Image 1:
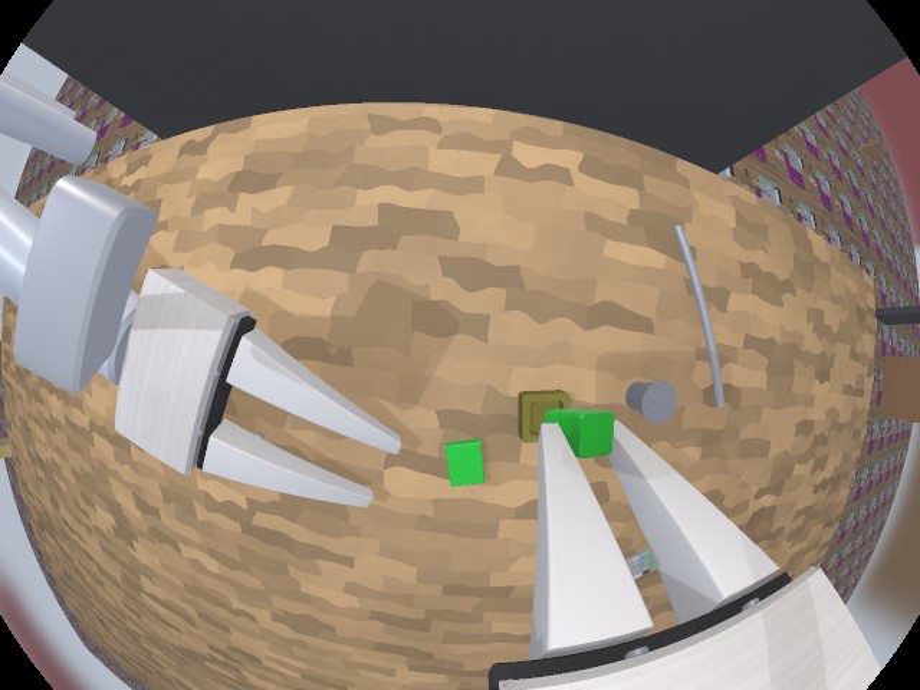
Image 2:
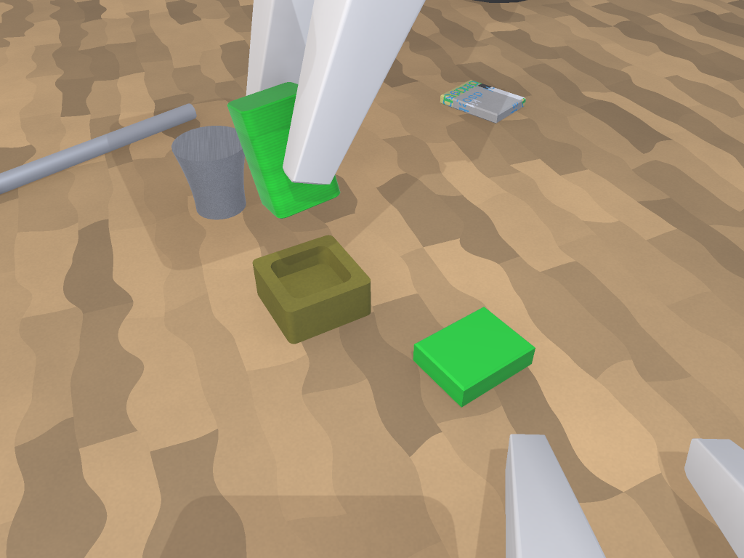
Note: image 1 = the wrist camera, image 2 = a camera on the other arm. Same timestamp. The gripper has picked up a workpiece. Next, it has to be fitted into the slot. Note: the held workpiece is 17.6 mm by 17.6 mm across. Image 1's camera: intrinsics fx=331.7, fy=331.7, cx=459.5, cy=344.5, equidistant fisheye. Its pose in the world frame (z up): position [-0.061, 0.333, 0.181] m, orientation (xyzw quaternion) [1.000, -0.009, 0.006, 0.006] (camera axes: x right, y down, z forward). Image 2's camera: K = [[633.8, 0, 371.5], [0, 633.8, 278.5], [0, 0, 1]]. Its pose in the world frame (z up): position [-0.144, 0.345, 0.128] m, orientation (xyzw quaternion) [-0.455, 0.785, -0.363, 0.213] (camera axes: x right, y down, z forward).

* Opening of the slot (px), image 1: (546, 418)
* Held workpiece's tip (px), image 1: (560, 427)
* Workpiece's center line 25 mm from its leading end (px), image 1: (594, 434)
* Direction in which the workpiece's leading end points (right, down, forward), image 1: [-0.28, 0.11, 0.95]
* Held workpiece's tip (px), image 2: (300, 198)
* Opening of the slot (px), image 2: (310, 270)
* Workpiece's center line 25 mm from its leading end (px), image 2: (270, 105)
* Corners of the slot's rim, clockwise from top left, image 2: (267, 263), (325, 243), (354, 278), (294, 300)
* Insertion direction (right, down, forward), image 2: [0.00, 0.76, 0.65]
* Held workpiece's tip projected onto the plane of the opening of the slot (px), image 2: (307, 272)
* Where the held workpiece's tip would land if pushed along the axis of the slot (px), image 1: (546, 416)

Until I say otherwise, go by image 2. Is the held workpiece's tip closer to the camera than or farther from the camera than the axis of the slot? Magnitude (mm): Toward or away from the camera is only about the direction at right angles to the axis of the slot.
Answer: 0 mm

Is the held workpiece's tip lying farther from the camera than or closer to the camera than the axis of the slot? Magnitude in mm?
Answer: 0 mm

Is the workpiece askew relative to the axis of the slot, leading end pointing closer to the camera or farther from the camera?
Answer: Closer

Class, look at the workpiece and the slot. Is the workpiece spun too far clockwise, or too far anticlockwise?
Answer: clockwise

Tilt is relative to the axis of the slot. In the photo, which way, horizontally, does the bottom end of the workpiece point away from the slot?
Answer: Right

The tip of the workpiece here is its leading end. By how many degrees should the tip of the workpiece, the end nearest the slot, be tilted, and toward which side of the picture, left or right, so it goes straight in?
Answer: 12° to the left

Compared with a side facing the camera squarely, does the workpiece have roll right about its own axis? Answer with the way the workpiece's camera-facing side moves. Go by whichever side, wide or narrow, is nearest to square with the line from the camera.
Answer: Yes
